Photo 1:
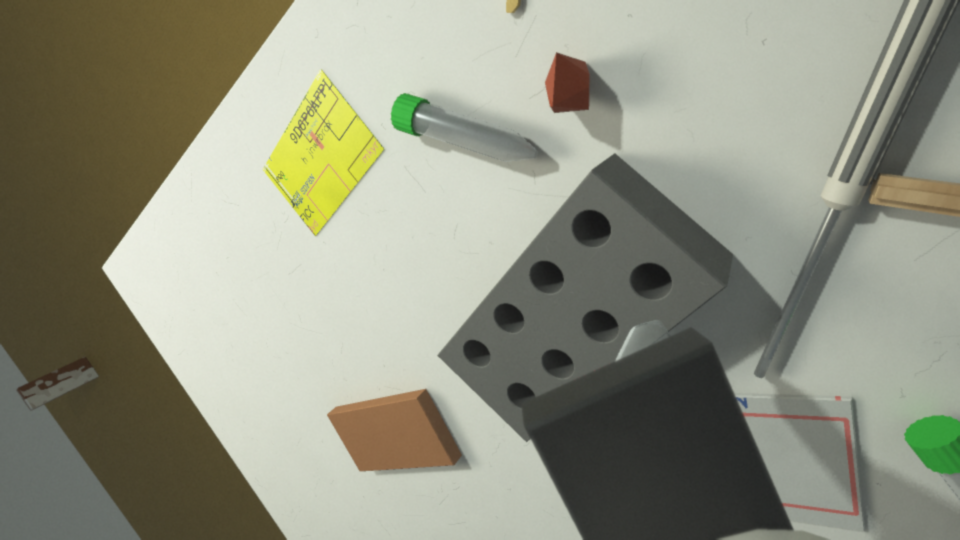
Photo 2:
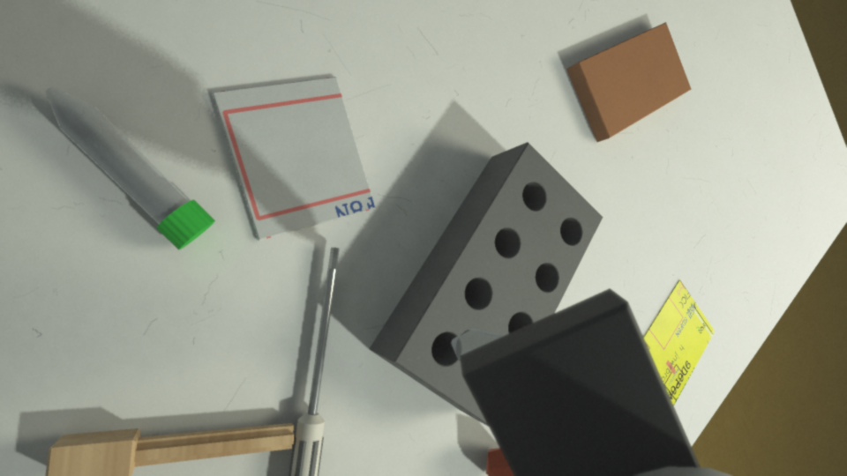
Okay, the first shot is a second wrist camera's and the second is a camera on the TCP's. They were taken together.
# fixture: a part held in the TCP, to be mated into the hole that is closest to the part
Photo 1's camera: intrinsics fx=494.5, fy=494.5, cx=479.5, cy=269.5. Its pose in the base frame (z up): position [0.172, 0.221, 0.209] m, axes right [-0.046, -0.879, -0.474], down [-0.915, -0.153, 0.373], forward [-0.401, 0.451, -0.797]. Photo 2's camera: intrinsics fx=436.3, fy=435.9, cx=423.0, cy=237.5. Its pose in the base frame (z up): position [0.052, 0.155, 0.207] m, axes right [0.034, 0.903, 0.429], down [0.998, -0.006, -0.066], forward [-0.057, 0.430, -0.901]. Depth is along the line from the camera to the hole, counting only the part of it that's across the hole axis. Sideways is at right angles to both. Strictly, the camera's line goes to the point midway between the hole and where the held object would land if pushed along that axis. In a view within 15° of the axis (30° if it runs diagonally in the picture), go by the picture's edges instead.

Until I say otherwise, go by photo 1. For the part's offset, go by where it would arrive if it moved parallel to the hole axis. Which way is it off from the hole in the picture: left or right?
Right

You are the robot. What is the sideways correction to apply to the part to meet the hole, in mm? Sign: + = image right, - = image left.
-8.0 mm
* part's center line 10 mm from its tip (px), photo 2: [468, 346]

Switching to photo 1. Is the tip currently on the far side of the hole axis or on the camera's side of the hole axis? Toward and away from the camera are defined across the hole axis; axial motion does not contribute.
far side

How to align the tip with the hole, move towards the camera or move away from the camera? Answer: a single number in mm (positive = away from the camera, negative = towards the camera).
-4.4
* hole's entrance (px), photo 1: [650, 281]
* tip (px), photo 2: [455, 342]
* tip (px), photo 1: [657, 324]
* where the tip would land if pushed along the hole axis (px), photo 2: [433, 336]
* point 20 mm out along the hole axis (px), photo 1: [639, 304]
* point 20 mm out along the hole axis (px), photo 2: [470, 356]
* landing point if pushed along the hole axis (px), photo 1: [667, 300]
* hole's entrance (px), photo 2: [446, 348]

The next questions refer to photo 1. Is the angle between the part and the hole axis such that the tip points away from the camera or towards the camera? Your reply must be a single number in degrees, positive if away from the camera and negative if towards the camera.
0
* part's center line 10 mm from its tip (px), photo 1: [651, 338]

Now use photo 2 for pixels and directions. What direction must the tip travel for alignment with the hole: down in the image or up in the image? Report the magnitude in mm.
down, 3.5 mm
